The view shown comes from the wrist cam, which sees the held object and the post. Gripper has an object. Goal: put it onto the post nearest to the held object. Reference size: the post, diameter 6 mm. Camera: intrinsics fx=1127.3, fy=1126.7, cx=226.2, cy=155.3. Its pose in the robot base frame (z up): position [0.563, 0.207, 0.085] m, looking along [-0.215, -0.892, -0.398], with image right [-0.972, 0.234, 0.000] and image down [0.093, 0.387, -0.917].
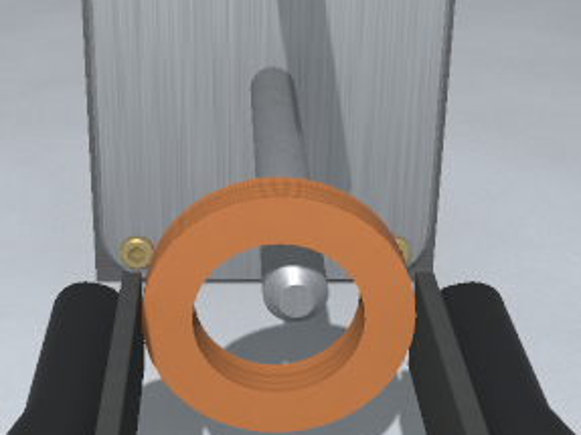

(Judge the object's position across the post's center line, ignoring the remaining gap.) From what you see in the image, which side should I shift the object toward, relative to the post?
The right
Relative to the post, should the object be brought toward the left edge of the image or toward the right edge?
It should be brought toward the right edge.
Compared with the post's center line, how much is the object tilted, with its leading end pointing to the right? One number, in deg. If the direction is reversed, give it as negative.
0
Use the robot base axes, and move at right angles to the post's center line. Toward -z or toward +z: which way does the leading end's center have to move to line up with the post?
-z
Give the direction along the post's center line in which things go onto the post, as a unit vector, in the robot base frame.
[-0.23, -0.97, 0.00]
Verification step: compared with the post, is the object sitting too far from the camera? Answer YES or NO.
NO
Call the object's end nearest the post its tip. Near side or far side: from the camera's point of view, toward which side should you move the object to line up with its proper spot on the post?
Far side
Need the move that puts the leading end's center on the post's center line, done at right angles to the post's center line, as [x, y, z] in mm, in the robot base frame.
[-1.8, 0.4, -0.8]
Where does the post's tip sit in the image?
(296, 301)
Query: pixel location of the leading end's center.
(276, 294)
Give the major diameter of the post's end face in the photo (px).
38 px
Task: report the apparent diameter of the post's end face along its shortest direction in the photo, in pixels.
32 px
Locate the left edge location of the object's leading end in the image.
(146, 307)
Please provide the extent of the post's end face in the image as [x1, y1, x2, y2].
[277, 284, 315, 317]
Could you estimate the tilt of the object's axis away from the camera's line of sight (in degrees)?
31 deg
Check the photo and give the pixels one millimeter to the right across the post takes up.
11.1
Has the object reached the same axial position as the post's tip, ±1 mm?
yes
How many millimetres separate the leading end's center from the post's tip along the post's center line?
0.2 mm
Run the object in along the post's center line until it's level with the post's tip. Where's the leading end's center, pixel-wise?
(276, 293)
